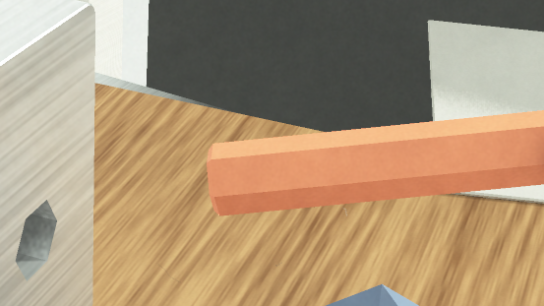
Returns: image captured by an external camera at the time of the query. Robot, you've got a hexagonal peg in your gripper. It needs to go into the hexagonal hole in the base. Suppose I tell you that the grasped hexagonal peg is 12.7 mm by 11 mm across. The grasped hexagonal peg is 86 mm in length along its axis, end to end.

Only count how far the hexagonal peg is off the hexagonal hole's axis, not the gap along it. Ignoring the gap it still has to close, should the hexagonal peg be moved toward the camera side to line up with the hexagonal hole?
Yes

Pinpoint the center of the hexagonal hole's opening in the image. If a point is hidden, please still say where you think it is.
[36, 240]

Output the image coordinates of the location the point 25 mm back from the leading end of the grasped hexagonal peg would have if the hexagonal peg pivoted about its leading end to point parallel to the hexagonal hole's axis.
[348, 213]

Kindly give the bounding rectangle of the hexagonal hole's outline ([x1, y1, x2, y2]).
[16, 201, 56, 278]

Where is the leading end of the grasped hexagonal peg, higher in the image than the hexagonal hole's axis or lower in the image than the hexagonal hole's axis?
Higher

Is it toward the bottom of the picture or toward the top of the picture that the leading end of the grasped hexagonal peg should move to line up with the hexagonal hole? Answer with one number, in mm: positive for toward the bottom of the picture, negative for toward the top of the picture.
+17.5

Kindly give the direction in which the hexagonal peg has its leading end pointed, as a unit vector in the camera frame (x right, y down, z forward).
[-0.99, 0.10, 0.05]

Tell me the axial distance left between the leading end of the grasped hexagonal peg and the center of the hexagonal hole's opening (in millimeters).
26.9

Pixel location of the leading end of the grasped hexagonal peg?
[211, 180]

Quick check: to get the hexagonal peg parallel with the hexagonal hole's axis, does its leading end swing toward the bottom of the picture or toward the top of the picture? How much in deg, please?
19.6° up

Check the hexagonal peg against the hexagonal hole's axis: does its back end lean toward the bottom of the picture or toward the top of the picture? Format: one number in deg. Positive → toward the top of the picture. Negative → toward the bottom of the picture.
+19.6

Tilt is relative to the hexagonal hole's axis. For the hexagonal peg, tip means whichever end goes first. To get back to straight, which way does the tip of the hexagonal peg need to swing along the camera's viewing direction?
Away from the camera

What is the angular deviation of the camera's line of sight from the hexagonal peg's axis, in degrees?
83.0

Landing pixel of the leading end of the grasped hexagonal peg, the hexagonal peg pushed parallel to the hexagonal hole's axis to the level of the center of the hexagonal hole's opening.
[72, 146]

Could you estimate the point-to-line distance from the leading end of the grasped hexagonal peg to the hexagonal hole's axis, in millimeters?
18.0
